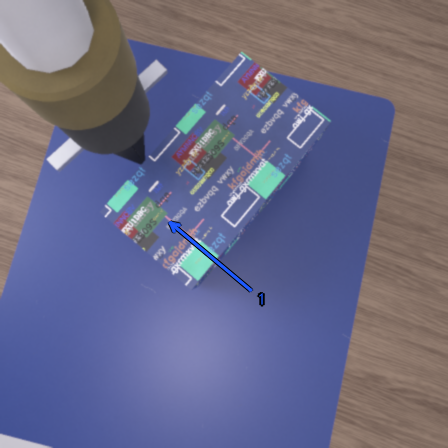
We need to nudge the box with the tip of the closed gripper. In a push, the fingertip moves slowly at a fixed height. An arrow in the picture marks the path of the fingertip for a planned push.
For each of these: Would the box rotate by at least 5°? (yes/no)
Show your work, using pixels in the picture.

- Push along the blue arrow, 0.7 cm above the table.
Center of mass: (218, 179)
Path: (250, 290) to (170, 223)
Looking along the push, its line passes 6.1 cm left of the center of mass.
Pushing on the left turns it clockwise.
Answer: yes
